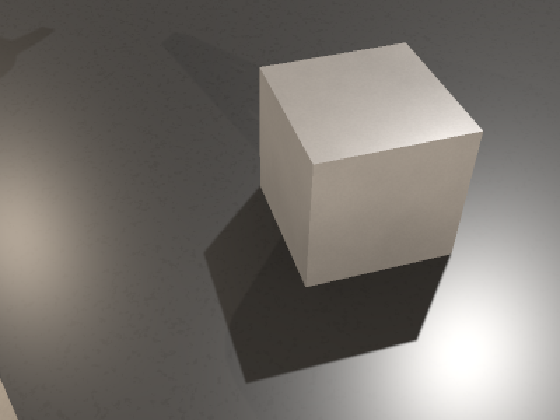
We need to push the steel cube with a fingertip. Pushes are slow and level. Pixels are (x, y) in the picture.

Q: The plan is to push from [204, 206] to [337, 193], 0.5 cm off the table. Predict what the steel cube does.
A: It slides, and turns clockwise by about 35° (seen from above).
